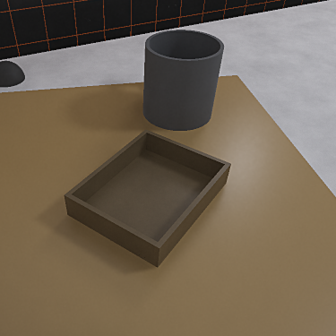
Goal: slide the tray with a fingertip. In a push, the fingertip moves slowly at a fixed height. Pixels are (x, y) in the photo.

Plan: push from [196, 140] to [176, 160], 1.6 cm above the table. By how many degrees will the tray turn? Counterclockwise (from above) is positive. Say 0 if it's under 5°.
0
